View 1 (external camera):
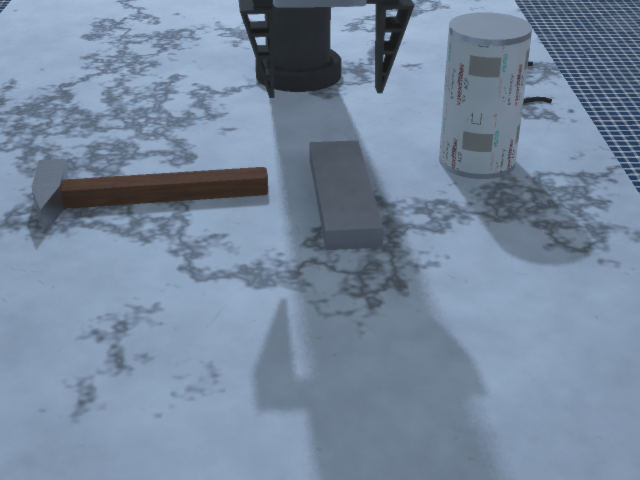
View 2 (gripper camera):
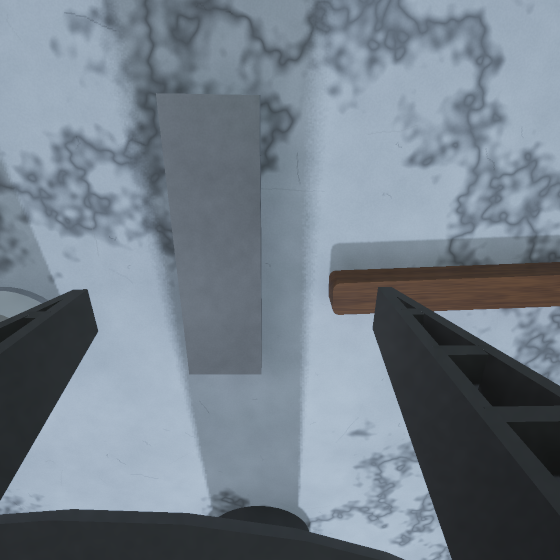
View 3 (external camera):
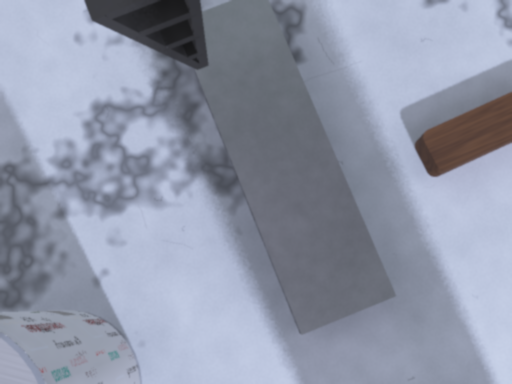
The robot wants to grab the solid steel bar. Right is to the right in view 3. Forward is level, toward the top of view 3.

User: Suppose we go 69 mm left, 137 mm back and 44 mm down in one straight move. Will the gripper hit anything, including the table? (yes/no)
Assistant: yes
